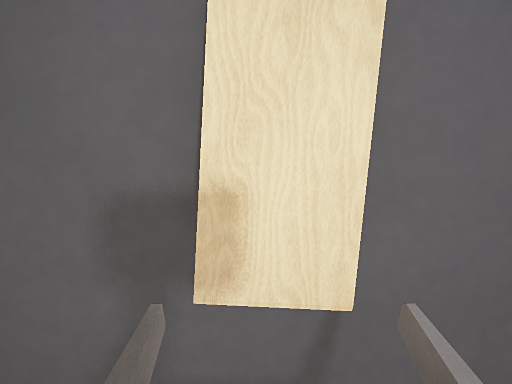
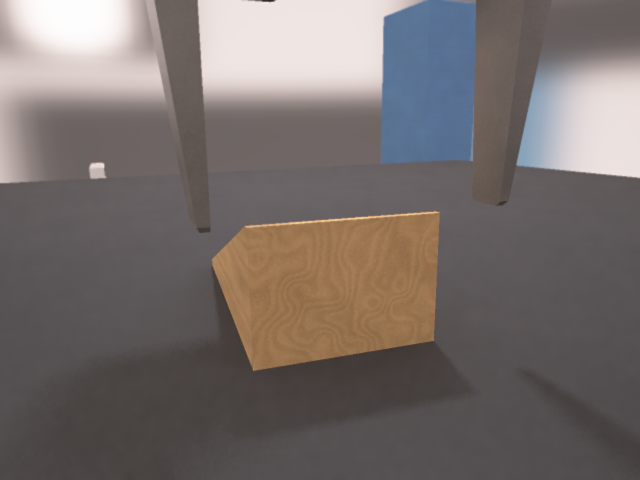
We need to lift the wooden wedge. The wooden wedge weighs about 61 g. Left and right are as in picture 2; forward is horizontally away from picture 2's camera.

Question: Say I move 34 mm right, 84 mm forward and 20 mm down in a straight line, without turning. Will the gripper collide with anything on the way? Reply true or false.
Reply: true
